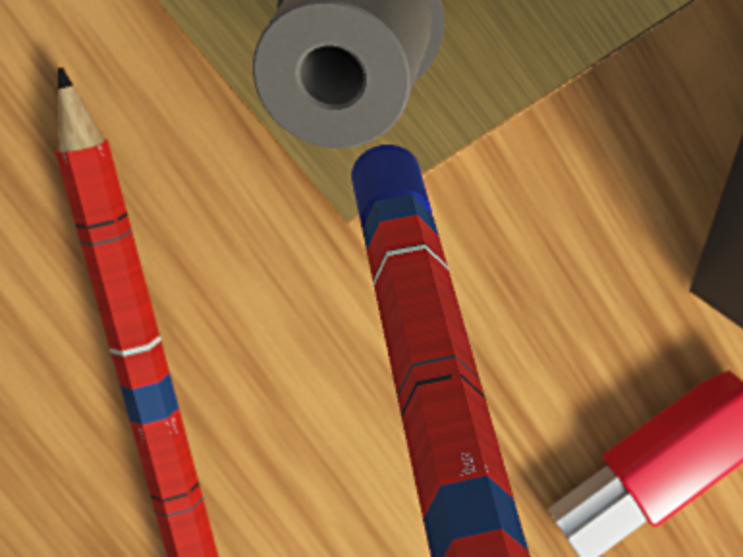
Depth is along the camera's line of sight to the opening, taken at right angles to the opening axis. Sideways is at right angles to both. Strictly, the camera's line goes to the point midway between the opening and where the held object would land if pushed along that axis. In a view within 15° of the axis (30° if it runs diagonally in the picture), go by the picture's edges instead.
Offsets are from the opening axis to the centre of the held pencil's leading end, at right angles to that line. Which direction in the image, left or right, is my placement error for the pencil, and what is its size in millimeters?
Right, 11.8 mm
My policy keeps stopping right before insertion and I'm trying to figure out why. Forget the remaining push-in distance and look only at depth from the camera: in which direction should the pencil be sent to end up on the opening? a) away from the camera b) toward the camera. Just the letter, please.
a
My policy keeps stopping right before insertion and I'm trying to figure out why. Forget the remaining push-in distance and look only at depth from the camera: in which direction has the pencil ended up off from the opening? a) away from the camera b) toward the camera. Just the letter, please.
b
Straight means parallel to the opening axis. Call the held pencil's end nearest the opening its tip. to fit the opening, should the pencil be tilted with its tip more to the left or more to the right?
right
